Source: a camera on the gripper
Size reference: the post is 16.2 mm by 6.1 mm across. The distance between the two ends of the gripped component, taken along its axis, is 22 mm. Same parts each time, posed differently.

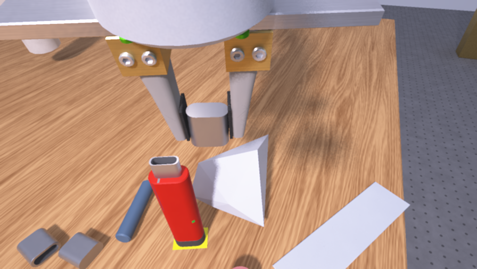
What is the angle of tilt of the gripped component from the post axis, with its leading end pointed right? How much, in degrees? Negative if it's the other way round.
-1
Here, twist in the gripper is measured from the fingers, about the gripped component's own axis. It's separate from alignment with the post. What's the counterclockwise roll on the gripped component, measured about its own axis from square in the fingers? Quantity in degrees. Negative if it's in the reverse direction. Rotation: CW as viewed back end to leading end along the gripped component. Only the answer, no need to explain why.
0
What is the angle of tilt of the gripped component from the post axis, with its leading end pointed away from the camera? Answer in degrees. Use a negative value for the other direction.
3
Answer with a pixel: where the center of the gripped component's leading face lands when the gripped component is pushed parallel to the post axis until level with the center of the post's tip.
(211, 146)

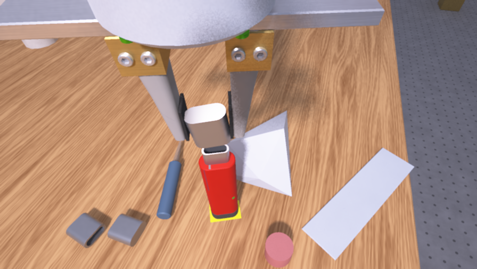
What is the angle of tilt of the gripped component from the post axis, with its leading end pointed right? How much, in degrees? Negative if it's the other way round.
6
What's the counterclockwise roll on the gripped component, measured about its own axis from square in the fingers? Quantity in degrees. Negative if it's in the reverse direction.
3
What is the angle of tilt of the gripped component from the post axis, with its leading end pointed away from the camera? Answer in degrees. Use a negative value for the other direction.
0
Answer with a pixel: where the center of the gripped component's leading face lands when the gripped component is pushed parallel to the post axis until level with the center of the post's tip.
(215, 150)

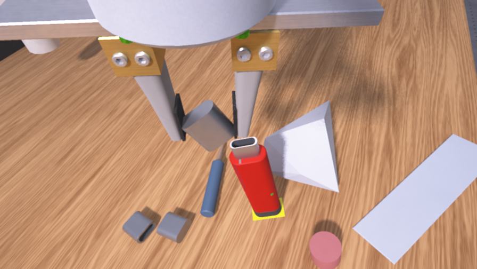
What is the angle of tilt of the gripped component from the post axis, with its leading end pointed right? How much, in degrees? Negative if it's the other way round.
17
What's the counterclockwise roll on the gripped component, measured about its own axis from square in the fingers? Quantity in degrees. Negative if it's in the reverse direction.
15
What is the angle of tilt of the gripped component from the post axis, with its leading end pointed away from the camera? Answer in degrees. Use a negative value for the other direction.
-8
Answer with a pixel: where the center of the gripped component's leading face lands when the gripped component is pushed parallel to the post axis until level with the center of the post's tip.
(224, 146)

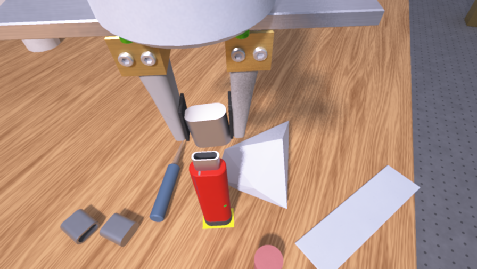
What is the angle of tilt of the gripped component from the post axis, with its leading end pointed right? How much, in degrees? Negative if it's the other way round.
6
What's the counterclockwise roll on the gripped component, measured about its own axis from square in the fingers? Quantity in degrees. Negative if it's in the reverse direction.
0
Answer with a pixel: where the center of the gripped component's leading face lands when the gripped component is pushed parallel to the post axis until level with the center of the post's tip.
(215, 151)

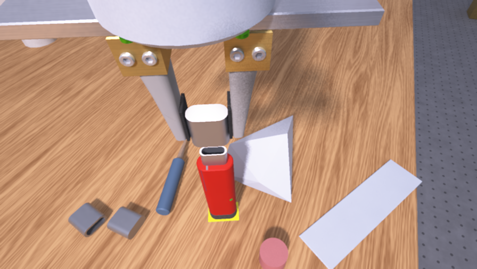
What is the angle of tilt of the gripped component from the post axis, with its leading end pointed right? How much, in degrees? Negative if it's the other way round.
0
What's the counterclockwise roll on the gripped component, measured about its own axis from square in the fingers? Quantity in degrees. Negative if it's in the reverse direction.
0
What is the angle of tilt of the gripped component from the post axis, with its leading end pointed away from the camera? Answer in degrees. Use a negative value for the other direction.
0
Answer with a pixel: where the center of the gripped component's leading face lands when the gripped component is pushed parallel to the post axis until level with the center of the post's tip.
(213, 150)

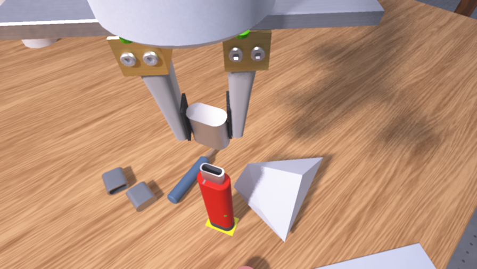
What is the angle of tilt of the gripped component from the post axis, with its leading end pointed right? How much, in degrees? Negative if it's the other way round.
2
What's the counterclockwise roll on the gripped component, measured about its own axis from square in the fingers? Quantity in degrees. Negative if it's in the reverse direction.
-26
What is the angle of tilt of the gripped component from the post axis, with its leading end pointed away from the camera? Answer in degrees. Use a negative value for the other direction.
2
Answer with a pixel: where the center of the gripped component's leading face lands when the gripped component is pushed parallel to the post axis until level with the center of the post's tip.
(216, 164)
